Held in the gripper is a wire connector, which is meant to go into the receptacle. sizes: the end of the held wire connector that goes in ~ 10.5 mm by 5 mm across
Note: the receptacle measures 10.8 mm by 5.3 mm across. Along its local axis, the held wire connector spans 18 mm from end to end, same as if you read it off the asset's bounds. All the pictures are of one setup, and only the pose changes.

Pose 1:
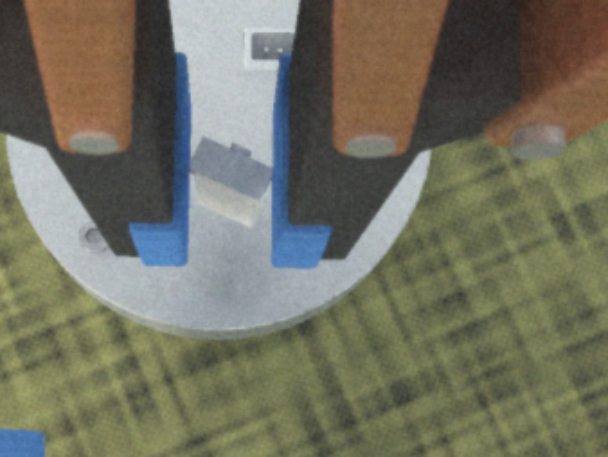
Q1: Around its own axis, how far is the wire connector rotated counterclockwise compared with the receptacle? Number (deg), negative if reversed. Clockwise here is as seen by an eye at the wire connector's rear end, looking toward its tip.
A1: -25

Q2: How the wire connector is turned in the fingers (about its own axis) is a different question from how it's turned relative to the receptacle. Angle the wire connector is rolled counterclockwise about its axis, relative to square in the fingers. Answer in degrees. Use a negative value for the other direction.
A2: -25

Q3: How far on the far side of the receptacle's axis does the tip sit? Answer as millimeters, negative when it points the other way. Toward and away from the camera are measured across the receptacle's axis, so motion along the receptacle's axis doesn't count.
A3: -33.3

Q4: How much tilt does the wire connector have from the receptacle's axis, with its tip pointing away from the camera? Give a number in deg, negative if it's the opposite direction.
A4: -2

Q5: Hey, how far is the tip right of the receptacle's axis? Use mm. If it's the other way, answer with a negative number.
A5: -6.2

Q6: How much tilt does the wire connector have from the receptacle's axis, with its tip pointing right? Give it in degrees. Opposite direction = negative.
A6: 0

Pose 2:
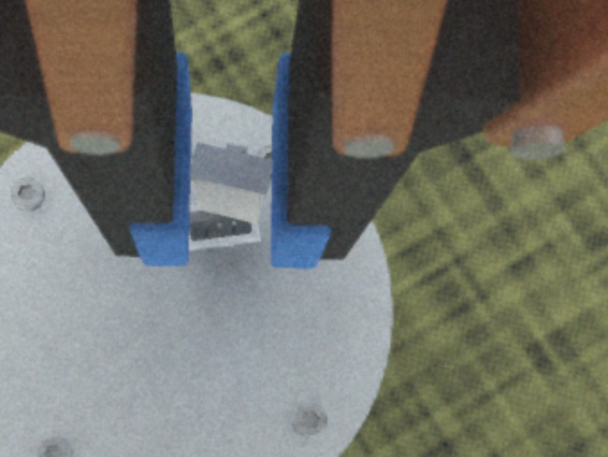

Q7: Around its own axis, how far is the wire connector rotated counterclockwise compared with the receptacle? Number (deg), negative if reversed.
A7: -22

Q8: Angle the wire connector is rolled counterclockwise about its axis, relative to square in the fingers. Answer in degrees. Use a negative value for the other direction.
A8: -13

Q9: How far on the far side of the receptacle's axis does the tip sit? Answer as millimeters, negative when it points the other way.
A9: 1.4

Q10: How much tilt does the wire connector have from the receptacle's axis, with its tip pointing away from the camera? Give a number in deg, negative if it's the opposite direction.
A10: 0

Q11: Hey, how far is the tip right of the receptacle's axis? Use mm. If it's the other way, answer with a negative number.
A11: 1.9

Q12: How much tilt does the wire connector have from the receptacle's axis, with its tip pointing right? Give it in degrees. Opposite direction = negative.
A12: 0

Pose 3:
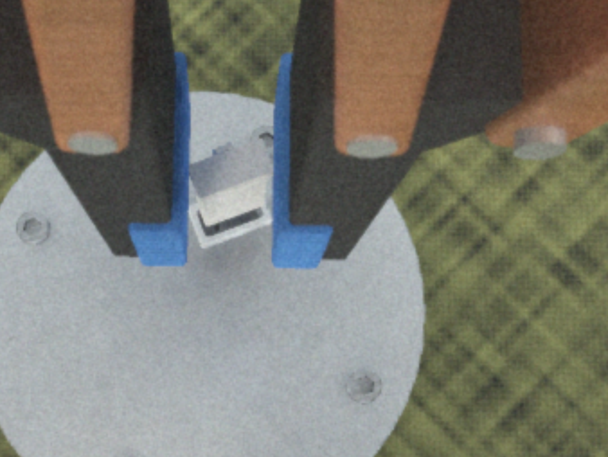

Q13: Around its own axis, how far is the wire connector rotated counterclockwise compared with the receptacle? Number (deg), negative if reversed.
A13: 0

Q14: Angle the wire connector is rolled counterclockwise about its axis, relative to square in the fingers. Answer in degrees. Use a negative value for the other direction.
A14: 22

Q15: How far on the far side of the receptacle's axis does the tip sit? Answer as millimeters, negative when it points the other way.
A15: -0.1

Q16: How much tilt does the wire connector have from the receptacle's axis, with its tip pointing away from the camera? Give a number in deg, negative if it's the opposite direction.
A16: 0

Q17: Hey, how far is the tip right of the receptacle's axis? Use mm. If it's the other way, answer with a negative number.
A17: 0.0

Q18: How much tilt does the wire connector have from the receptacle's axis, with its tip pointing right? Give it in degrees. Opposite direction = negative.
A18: 0

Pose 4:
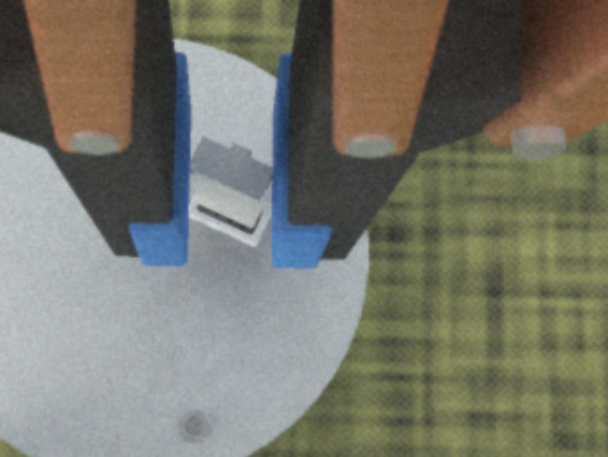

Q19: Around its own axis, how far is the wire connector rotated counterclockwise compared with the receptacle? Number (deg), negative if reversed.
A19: 0

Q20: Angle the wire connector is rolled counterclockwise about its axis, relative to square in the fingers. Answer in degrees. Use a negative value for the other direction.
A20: -25

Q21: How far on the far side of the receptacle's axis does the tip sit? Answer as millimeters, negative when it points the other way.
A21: 0.0

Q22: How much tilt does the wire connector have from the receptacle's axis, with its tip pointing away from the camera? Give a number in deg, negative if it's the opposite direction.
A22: 0

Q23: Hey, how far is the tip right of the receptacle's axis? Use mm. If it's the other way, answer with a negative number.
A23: 0.0

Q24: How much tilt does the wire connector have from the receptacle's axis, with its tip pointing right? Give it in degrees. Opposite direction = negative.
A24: 0

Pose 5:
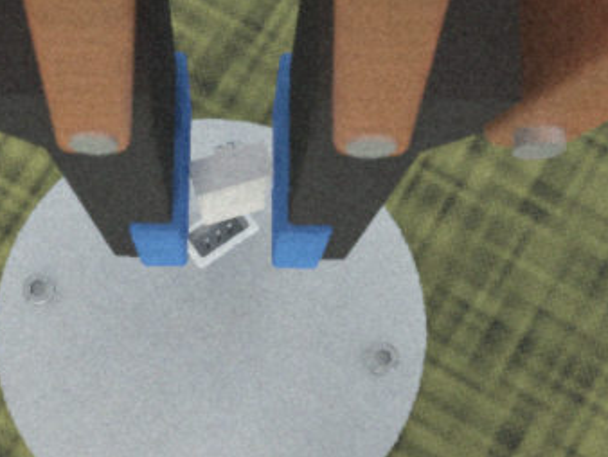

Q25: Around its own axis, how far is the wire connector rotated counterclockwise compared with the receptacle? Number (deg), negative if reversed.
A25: -18

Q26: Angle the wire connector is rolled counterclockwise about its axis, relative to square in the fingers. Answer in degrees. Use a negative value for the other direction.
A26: 18

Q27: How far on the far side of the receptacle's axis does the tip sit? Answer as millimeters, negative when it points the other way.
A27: 0.3

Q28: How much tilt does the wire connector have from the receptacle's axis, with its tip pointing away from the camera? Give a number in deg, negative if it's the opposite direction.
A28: 0

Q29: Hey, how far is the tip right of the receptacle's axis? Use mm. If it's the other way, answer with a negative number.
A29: 2.2

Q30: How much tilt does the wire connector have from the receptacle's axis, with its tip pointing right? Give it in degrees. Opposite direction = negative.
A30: 0

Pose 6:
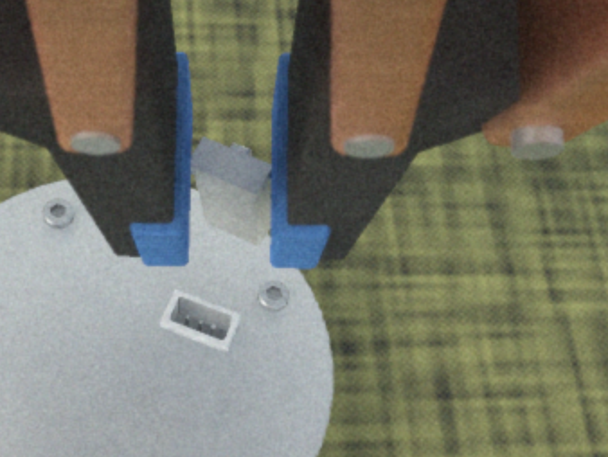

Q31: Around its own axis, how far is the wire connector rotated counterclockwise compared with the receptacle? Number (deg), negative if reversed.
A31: -8

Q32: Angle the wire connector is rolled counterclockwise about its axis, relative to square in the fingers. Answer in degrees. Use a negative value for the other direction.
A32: -28

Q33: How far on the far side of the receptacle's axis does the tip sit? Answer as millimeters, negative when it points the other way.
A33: 8.8

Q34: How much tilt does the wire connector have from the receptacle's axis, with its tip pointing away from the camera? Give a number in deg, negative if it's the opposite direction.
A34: 4

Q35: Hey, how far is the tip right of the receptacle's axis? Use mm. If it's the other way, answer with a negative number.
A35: 3.0

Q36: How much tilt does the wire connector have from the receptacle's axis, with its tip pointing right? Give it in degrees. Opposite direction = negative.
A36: 11

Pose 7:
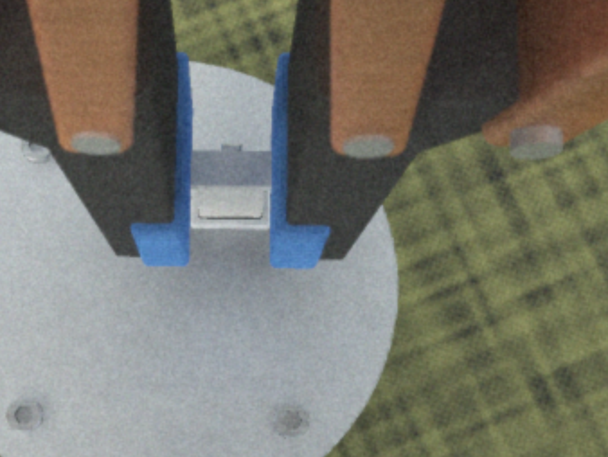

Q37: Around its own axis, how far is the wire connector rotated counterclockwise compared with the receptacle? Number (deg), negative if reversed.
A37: 0

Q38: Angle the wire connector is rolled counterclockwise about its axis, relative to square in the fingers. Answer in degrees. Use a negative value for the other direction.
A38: 0

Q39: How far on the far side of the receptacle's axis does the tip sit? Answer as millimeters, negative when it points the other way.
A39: 0.0

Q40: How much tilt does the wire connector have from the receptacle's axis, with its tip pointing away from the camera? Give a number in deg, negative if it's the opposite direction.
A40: 0

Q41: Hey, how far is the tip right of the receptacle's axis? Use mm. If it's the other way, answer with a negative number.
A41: 0.0

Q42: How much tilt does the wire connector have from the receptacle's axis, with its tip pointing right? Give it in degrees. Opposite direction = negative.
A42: 0

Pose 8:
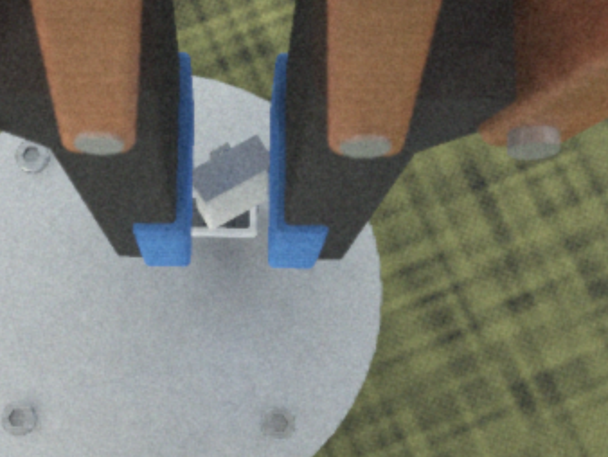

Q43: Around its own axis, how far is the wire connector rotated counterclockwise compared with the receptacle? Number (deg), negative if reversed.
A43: 30

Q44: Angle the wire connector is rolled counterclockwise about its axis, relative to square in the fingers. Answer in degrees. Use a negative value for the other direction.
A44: 30

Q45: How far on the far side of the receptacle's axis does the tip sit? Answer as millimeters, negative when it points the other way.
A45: 0.1

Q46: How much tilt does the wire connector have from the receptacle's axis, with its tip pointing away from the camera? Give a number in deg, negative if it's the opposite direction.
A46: 0

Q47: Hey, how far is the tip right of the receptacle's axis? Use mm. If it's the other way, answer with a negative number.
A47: 2.0

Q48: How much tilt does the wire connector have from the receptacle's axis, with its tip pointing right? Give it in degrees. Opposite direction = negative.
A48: 0
